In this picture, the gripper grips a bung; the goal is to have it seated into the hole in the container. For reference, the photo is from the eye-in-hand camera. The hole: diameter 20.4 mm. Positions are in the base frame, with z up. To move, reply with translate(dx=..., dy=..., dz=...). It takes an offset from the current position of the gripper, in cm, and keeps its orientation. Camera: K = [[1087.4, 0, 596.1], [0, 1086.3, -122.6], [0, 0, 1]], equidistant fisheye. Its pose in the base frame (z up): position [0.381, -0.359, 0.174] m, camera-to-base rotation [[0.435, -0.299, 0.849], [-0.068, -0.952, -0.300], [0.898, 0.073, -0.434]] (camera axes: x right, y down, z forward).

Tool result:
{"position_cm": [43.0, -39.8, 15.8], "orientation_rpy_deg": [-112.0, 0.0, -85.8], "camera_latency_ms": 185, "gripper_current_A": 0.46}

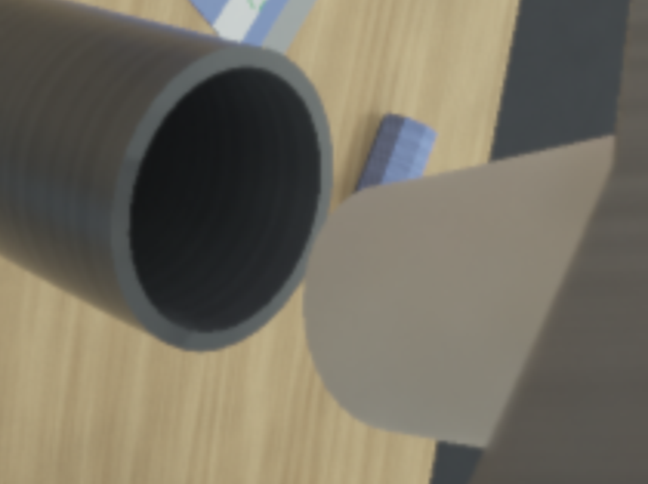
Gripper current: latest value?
0.46 A
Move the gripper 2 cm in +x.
translate(dx=2.0, dy=0.0, dz=0.0)
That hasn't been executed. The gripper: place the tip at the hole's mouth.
translate(dx=0.0, dy=0.5, dz=-1.4)
